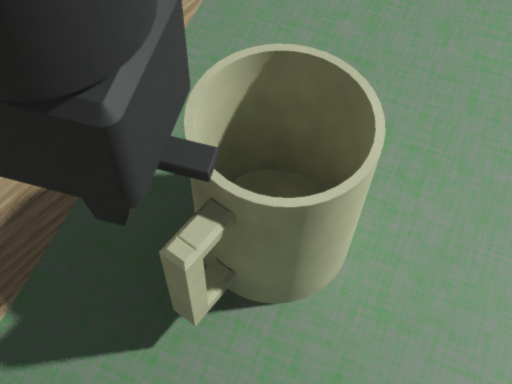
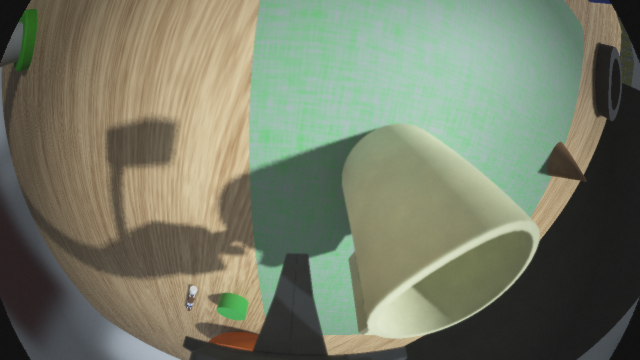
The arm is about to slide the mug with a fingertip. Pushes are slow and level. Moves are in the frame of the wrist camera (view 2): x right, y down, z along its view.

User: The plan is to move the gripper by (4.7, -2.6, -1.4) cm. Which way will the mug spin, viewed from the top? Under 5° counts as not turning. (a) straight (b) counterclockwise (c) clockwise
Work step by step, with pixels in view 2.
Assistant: The push goes from (297, 255) to (387, 215).
In view 2, it goes mostly right.
The center of mass is at (411, 222).
The push's line passes above the center of mass.
Pushing right, above the center of mass, turns it clockwise.
Answer: c

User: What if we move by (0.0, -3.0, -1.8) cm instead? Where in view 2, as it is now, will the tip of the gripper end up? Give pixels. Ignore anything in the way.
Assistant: (292, 209)

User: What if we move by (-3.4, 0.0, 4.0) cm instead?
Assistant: (259, 236)
